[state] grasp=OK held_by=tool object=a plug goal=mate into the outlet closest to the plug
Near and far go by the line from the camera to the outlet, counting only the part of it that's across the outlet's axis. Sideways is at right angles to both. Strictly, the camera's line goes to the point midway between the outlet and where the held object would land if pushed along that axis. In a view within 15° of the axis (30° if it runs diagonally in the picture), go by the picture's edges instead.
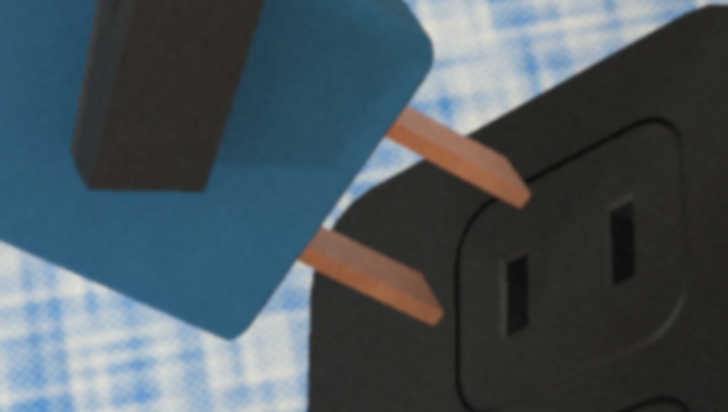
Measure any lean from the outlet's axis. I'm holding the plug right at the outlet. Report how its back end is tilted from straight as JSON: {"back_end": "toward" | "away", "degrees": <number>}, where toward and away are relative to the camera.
{"back_end": "away", "degrees": 5.1}
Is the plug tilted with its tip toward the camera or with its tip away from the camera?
It's tilted 5.1° with its tip toward the camera.
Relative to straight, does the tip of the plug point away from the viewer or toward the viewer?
toward
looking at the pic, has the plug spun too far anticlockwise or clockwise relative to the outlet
anticlockwise
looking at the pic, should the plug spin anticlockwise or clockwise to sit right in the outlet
clockwise
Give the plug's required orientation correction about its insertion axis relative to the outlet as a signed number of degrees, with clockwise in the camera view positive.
32.4°
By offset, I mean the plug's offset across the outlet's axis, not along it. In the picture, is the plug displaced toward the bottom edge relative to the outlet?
Yes
